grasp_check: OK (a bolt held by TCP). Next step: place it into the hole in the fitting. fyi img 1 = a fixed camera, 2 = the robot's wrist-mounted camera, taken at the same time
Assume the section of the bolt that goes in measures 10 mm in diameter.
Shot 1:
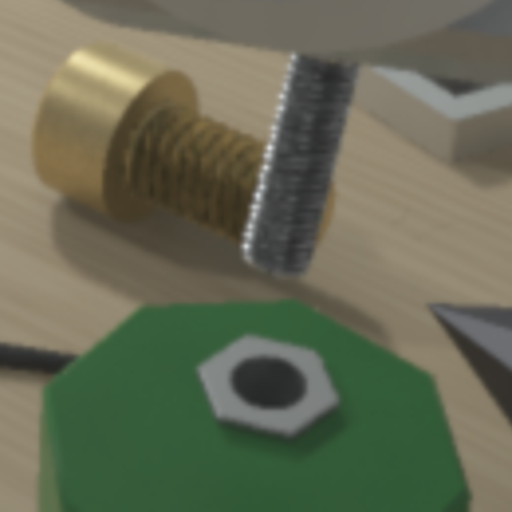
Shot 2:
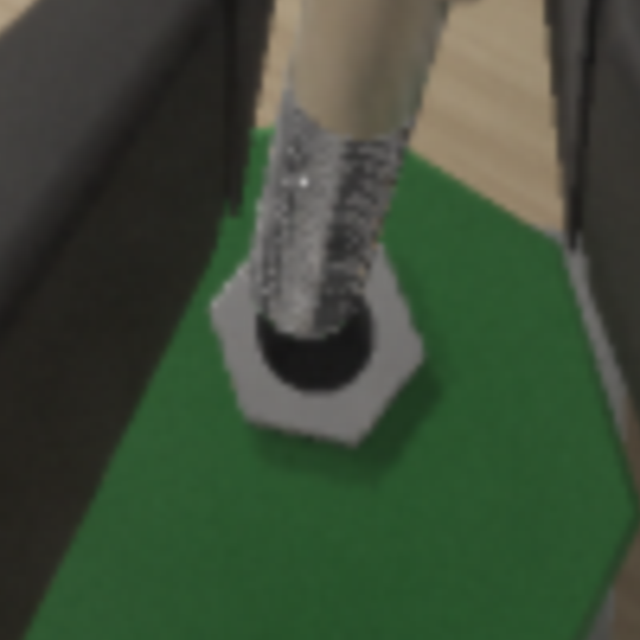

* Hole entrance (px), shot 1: [268, 382]
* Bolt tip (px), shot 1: [275, 261]
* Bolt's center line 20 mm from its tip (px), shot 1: [306, 138]
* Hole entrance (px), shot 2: [315, 330]
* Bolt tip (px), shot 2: [303, 281]
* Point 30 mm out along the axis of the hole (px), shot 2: [304, 266]
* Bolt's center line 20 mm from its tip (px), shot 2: [331, 171]
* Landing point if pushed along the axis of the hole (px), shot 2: [312, 329]
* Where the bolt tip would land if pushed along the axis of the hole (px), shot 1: [266, 382]
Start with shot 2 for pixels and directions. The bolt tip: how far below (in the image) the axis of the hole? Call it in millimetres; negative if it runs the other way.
0.0
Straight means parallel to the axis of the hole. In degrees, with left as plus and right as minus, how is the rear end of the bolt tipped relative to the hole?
-9°
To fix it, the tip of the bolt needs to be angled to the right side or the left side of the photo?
It needs to be angled to the right side.
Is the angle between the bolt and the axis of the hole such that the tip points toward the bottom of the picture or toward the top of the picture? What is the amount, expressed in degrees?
13° down
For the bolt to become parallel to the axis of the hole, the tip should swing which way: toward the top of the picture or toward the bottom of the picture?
Up
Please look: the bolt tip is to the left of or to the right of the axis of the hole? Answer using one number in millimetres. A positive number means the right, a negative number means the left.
-0.3
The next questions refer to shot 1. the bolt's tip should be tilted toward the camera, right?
no
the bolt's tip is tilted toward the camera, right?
yes
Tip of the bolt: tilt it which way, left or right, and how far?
8° to the right
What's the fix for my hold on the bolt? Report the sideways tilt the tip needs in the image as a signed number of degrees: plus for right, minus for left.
8°
